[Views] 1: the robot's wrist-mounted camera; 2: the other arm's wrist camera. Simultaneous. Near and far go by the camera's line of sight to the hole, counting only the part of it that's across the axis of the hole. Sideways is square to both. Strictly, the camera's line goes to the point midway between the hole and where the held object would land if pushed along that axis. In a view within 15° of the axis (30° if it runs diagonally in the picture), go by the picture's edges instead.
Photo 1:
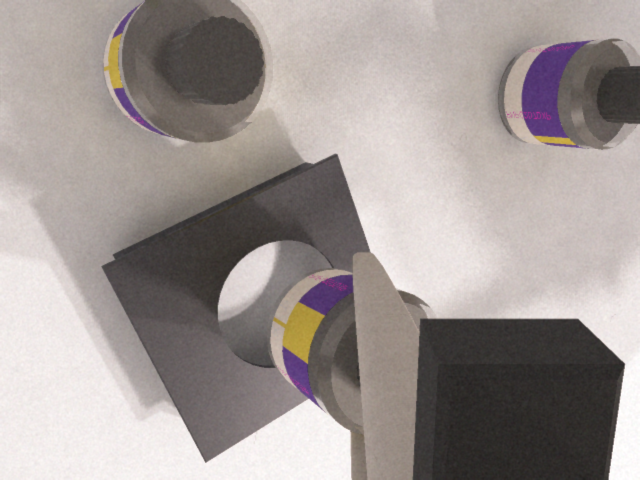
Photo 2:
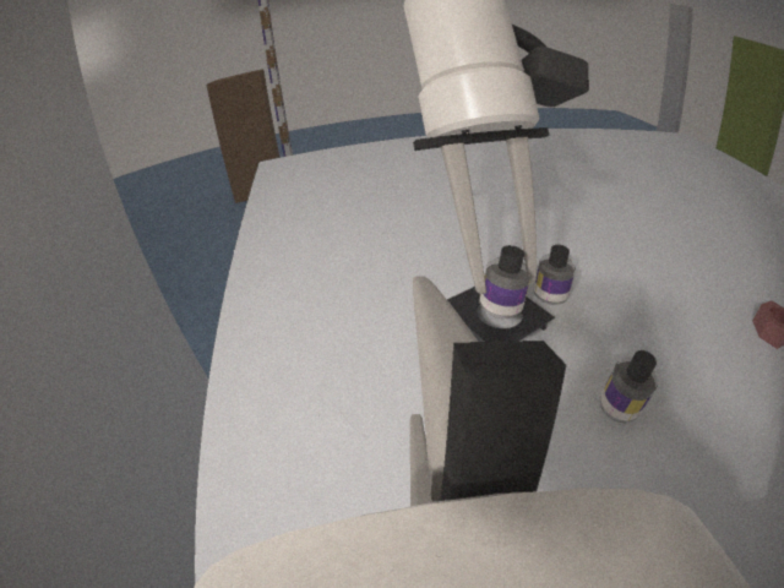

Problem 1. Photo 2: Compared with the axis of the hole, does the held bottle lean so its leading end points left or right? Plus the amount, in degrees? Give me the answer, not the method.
4° left
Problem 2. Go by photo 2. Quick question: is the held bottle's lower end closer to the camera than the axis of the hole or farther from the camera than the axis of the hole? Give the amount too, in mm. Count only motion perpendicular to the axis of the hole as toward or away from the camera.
6.7 mm closer
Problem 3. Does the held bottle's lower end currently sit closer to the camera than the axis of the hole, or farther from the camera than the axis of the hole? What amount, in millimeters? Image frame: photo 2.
6.7 mm closer
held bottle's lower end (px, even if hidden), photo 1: (321, 327)
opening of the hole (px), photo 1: (282, 305)
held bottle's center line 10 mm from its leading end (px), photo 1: (340, 337)
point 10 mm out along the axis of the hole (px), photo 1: (298, 317)
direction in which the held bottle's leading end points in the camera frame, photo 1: [-0.42, -0.11, 0.90]
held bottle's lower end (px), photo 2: (500, 306)
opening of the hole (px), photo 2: (499, 311)
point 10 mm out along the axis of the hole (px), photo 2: (501, 300)
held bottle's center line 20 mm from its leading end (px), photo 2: (506, 282)
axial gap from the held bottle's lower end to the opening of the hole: 10.2 mm
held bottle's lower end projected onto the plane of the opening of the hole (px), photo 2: (498, 318)
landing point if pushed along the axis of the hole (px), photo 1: (303, 314)
